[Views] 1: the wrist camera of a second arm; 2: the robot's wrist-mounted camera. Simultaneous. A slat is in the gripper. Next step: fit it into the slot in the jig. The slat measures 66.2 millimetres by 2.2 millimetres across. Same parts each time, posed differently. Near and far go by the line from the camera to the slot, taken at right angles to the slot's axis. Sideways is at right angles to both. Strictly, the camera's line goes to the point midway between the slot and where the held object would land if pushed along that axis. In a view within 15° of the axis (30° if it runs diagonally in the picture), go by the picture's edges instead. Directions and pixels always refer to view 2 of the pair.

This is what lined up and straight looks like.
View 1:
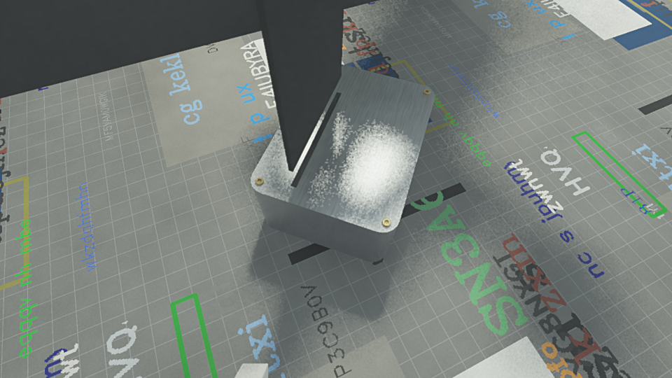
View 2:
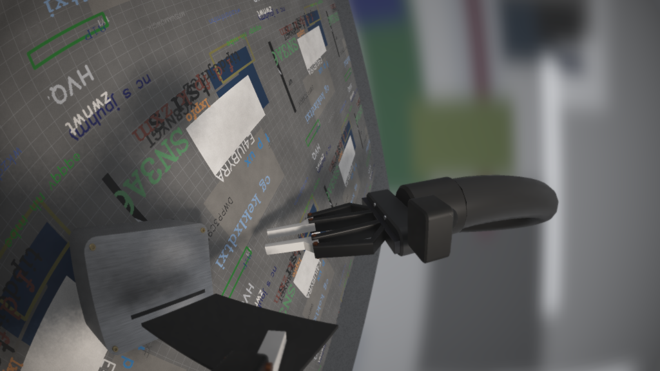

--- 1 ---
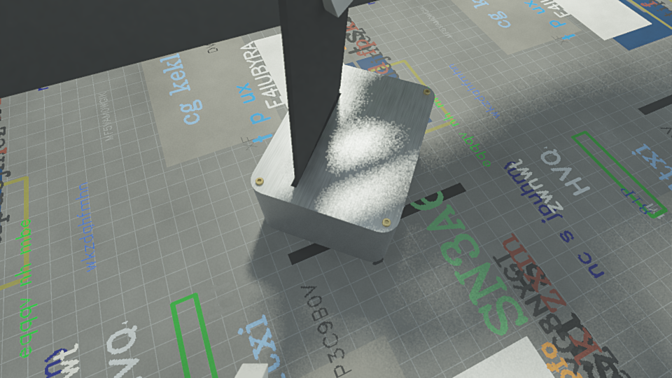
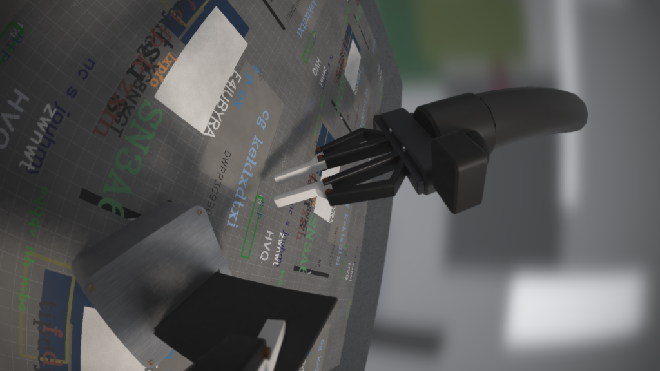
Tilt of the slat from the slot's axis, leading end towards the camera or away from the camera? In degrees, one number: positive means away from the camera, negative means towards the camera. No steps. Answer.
3
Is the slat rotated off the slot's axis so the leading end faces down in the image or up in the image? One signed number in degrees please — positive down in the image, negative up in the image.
2
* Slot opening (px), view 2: (188, 298)
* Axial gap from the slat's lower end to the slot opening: 1 mm

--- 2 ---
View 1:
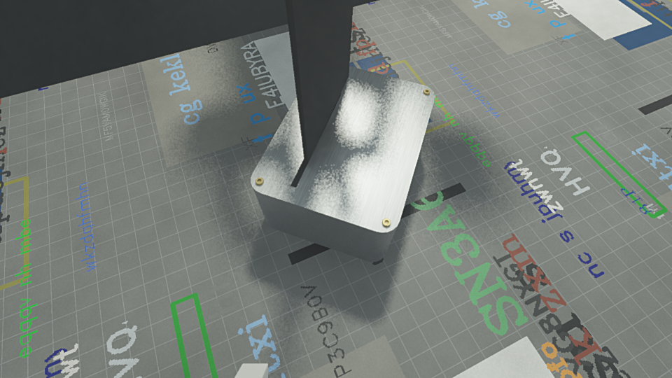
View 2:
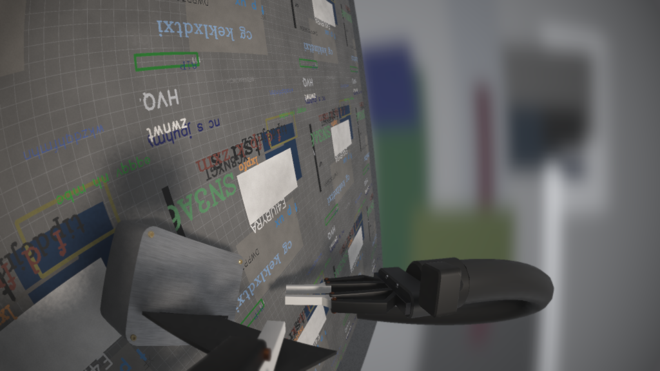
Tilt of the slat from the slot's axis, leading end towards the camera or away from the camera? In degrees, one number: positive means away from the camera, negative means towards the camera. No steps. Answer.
0
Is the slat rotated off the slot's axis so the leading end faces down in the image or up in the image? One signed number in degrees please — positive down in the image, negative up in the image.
0
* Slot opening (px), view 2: (197, 316)
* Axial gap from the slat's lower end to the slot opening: 1 mm

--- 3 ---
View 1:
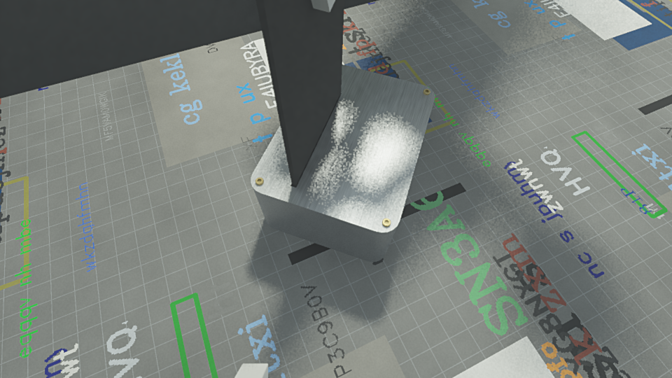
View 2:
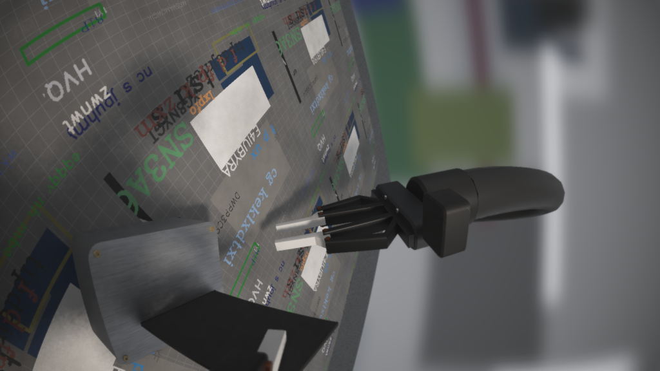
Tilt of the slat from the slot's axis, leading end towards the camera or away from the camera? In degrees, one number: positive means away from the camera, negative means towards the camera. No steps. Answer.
0
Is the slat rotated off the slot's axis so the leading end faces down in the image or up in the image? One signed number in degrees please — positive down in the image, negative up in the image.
0
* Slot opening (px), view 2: (181, 307)
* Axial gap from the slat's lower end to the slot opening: 1 mm
